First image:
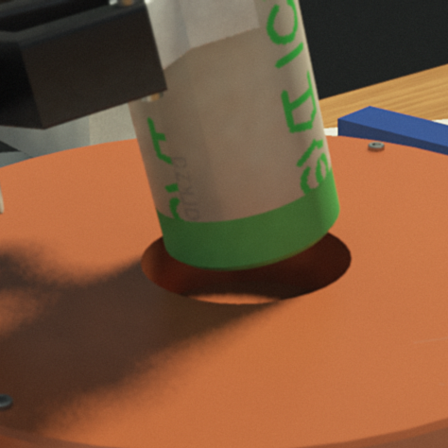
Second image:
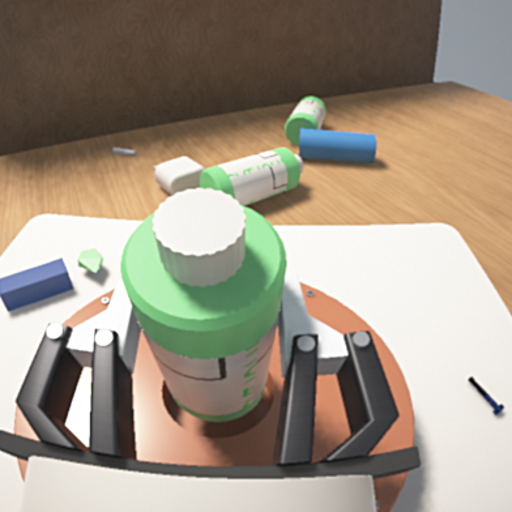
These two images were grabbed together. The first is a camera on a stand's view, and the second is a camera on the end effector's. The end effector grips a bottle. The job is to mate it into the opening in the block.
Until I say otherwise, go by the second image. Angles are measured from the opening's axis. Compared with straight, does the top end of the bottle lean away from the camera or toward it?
toward
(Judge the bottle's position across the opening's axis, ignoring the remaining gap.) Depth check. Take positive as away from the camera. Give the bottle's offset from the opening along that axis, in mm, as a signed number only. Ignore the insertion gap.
+2.0
